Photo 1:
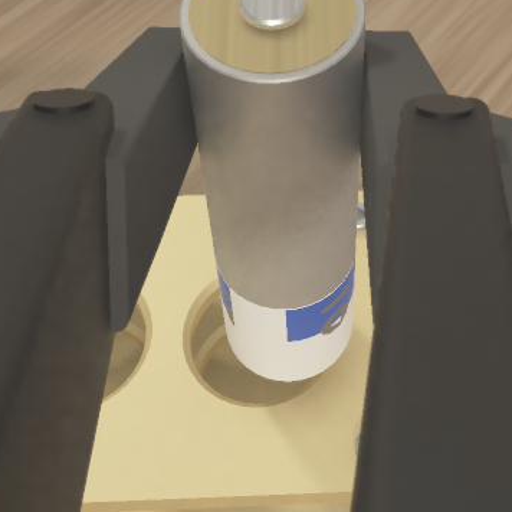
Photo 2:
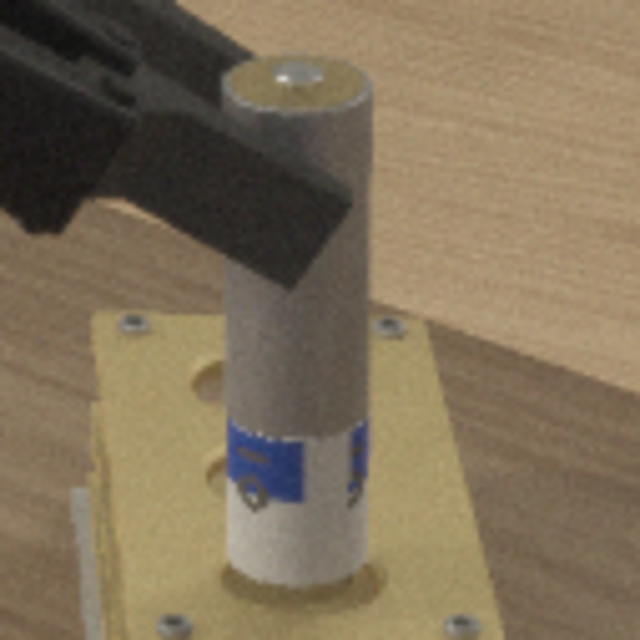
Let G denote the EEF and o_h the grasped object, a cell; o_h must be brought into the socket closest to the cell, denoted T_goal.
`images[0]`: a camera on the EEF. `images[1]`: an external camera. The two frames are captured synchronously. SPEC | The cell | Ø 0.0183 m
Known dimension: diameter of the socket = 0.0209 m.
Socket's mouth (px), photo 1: (260, 331)
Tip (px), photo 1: (289, 319)
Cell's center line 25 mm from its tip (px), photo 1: (284, 227)
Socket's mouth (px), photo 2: (301, 572)
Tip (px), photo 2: (297, 554)
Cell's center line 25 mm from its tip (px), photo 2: (297, 378)
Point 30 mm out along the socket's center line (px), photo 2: (313, 364)
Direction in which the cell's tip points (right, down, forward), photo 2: [-0.04, 0.85, 0.53]
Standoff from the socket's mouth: 5.1 mm
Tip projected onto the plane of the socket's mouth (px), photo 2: (295, 589)
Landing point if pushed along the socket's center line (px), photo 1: (290, 337)
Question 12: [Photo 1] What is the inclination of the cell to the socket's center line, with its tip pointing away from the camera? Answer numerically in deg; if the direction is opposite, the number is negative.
3
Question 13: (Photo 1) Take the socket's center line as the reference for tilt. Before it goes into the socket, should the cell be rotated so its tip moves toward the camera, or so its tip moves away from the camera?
It should be rotated so its tip moves toward the camera.
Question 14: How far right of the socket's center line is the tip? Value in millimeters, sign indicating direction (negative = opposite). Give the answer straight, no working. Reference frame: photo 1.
4.3
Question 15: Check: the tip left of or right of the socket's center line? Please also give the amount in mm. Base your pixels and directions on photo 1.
4.3 mm right
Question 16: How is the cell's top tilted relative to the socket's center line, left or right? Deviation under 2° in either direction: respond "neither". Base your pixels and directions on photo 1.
neither
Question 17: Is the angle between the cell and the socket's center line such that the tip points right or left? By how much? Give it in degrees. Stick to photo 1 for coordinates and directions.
1° right
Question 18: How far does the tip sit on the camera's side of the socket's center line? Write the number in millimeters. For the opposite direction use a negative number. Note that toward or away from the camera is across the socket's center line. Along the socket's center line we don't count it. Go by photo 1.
1.4
